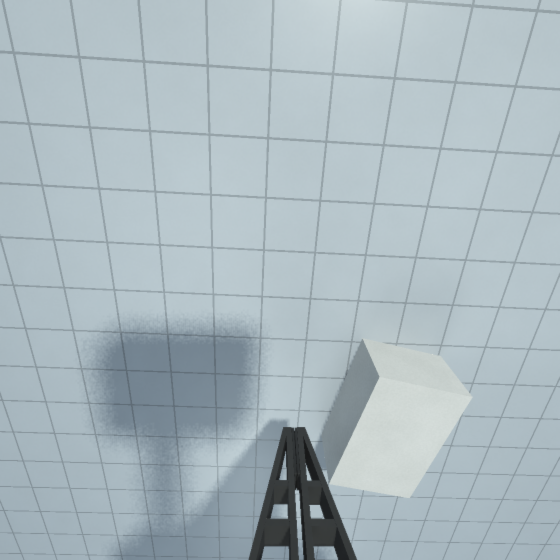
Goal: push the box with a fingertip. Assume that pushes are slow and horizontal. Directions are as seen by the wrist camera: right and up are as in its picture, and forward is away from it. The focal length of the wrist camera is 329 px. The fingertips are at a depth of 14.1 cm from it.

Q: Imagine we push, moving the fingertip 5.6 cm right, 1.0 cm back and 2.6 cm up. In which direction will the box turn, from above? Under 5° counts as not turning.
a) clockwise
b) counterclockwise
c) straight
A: a

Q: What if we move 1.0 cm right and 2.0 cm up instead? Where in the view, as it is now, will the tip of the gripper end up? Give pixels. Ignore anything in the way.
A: (315, 389)

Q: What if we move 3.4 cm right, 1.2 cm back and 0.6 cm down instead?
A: (380, 463)
